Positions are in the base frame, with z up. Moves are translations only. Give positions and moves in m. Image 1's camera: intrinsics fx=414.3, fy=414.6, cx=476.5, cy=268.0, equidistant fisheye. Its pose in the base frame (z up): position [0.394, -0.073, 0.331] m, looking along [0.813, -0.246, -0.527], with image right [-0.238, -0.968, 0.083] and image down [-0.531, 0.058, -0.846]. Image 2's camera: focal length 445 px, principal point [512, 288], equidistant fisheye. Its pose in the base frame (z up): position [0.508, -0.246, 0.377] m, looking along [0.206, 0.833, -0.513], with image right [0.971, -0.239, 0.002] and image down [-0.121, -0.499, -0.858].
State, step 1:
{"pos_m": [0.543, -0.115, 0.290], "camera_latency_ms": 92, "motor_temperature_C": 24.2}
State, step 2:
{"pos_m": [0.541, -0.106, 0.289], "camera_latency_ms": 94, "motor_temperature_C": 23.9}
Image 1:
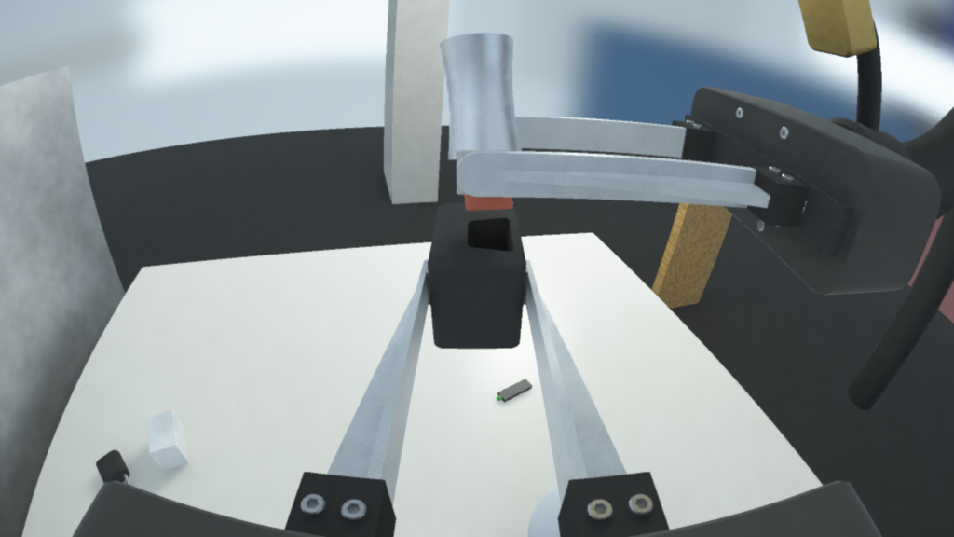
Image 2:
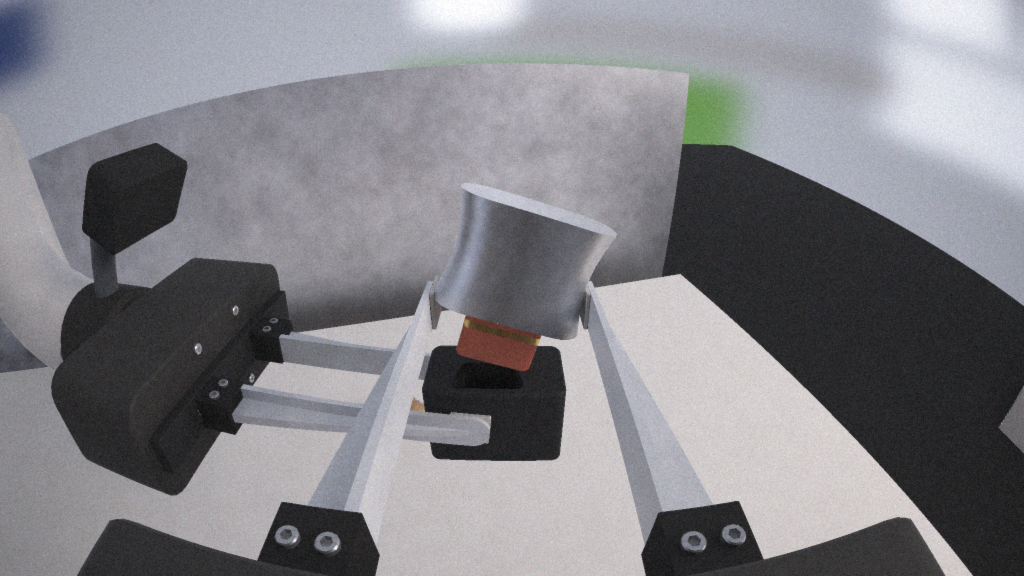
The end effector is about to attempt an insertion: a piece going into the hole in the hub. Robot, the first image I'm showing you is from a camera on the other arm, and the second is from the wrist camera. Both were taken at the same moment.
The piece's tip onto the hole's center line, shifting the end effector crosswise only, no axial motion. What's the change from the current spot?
[-0.002, 0.000, 0.000]
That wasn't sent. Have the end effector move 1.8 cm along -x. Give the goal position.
[0.523, -0.106, 0.289]
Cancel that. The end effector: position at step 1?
[0.543, -0.115, 0.290]
